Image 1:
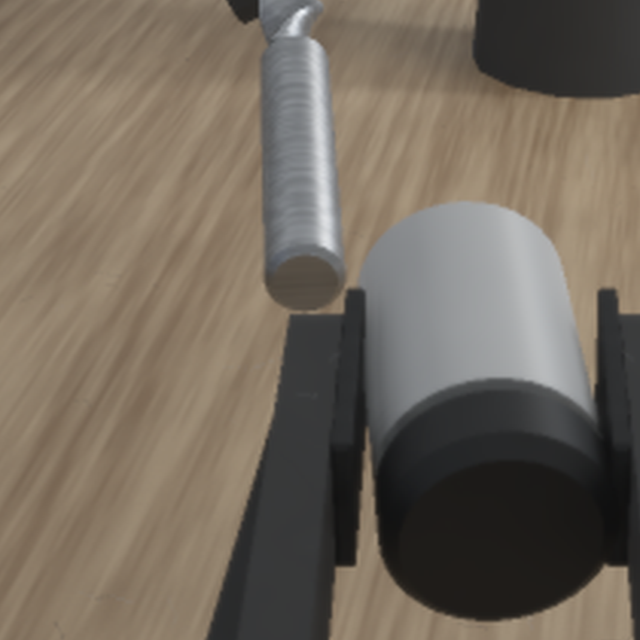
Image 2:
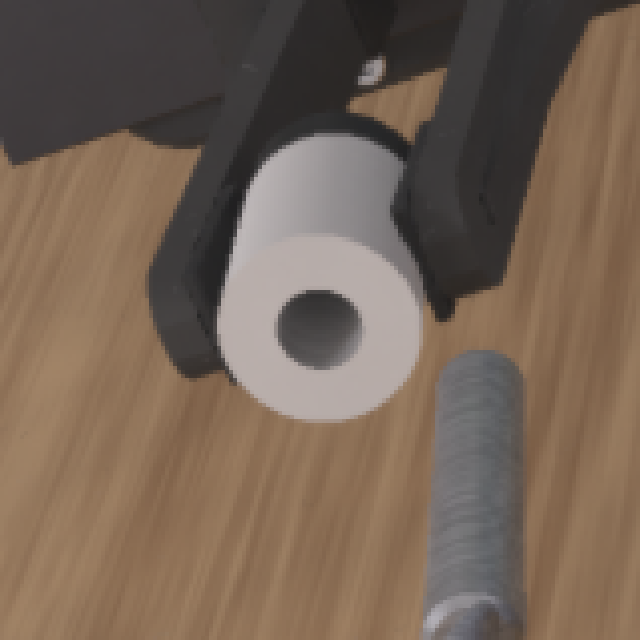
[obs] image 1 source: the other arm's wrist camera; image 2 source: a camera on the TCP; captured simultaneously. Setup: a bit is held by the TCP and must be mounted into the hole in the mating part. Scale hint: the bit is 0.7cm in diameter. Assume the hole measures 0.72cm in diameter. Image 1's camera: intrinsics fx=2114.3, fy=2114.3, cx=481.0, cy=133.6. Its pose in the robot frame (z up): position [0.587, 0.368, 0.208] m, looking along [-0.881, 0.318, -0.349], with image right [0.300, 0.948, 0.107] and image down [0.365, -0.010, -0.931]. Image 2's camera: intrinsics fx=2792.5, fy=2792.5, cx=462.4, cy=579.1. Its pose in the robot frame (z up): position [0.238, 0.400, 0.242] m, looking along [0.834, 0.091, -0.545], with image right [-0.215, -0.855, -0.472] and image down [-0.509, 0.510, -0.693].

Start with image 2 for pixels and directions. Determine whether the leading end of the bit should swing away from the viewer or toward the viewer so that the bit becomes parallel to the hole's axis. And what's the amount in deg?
0°
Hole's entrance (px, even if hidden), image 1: (460, 290)
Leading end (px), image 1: (305, 282)
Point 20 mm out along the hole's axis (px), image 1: (440, 164)
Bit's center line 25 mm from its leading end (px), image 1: (298, 136)
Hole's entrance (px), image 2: (319, 329)
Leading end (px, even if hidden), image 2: (481, 386)
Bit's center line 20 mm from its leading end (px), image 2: (477, 503)
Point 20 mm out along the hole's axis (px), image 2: (302, 437)
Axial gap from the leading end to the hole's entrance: 10 mm
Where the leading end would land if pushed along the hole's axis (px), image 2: (483, 333)
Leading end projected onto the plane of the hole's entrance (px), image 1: (308, 350)
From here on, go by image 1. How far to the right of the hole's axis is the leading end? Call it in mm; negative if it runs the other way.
-13
